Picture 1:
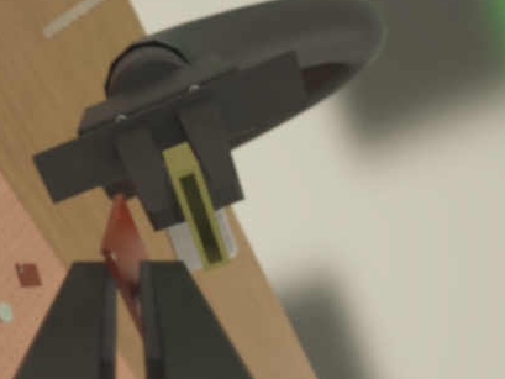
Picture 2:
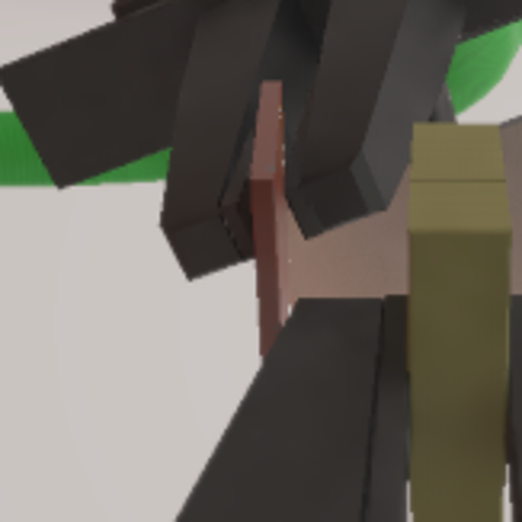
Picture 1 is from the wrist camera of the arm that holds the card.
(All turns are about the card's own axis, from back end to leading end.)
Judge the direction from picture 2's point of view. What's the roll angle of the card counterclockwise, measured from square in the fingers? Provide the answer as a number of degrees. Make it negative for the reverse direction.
-21.8

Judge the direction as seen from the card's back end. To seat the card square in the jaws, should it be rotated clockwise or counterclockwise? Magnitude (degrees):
Clockwise, 21.8°

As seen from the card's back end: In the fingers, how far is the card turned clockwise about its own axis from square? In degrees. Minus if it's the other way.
-21.8

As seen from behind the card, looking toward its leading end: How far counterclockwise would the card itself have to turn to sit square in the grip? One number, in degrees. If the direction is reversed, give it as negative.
-21.8
